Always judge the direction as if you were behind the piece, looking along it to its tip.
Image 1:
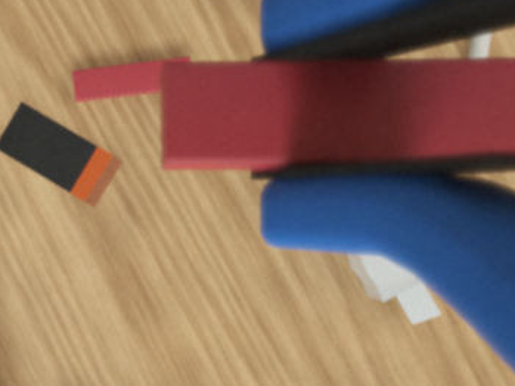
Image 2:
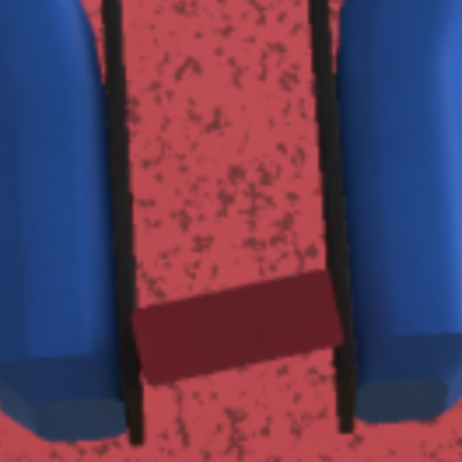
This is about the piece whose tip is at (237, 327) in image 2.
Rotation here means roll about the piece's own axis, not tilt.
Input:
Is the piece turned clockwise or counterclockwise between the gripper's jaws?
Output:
clockwise
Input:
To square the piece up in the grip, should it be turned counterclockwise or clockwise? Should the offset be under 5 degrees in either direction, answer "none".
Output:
counterclockwise
